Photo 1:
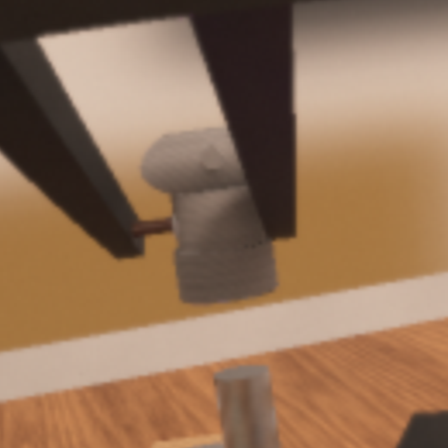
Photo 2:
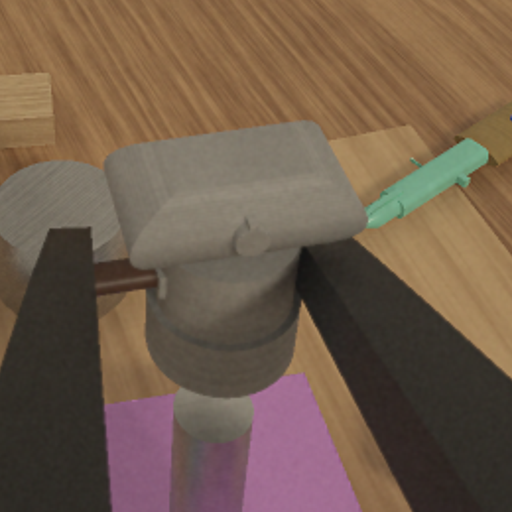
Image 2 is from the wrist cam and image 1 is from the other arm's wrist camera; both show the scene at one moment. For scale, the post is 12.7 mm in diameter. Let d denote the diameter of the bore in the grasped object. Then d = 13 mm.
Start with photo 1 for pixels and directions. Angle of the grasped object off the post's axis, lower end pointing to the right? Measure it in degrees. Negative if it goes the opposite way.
0
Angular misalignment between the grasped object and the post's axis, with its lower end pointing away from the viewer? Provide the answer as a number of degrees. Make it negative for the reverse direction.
0
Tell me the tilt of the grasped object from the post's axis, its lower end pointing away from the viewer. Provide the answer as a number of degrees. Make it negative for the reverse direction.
0
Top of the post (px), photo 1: [241, 372]
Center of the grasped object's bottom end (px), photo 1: [229, 293]
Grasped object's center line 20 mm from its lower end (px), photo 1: [217, 203]
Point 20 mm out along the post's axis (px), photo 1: [228, 284]
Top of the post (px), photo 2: [213, 408]
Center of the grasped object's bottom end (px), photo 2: [219, 336]
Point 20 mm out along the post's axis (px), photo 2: [219, 327]
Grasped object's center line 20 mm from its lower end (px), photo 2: [226, 244]
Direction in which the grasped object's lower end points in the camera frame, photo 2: [0.05, 0.78, 0.62]
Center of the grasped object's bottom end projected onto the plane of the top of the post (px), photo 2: [213, 408]
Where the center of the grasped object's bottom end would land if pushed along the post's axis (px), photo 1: [241, 372]
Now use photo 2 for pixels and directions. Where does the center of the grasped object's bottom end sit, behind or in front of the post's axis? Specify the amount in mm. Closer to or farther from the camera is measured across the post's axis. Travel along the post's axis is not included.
0.0 mm
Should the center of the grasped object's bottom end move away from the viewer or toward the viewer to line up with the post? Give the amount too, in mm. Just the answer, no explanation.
0.0 mm
